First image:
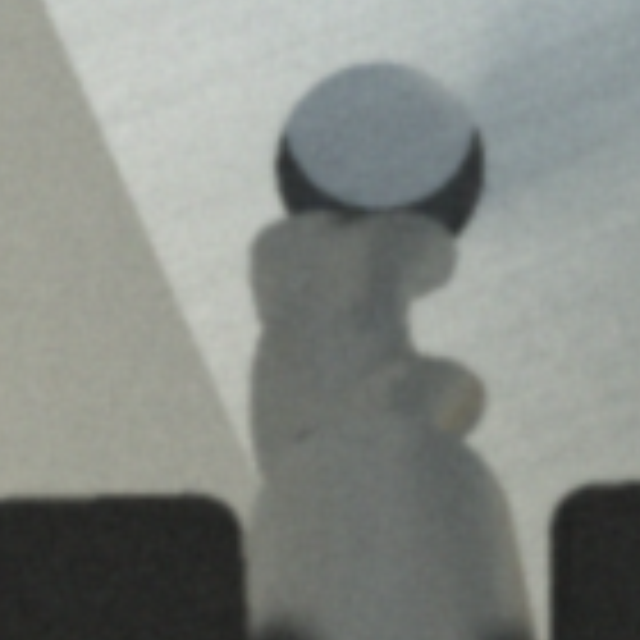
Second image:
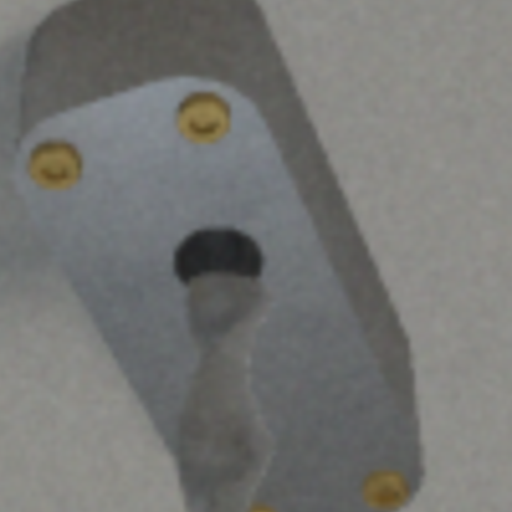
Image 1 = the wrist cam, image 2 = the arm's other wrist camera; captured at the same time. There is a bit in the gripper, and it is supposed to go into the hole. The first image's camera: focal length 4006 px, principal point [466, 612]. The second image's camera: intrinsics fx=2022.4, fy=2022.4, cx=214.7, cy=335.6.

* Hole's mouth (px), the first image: [380, 167]
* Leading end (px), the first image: [353, 257]
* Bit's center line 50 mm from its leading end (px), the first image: [387, 611]
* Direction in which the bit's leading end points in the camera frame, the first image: [-0.05, -0.32, 0.95]
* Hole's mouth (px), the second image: [218, 262]
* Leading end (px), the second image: [230, 290]
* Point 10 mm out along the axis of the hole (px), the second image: [218, 323]
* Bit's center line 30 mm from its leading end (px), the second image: [224, 483]
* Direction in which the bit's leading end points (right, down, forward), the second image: [0.03, -0.62, 0.78]
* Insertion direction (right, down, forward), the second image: [0.00, -0.67, 0.74]
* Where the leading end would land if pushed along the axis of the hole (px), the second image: [230, 241]
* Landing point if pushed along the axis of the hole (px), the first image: [353, 228]

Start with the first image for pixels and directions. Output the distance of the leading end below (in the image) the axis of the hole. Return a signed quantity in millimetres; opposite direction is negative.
2.9

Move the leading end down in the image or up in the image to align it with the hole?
Up

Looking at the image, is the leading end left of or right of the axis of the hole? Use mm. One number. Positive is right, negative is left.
-1.3

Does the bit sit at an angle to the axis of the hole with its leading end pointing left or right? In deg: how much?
Left, 2 degrees

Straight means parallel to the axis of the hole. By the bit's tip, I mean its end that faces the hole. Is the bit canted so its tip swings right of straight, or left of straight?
Left

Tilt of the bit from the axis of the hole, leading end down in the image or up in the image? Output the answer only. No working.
Up

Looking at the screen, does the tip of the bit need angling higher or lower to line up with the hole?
Lower
